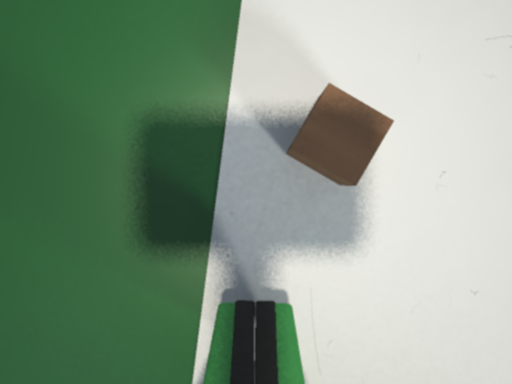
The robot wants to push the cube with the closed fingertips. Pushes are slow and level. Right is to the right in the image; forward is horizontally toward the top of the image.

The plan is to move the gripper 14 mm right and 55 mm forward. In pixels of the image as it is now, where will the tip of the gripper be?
(301, 148)

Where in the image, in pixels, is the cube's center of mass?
(335, 138)

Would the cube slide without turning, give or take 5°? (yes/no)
no
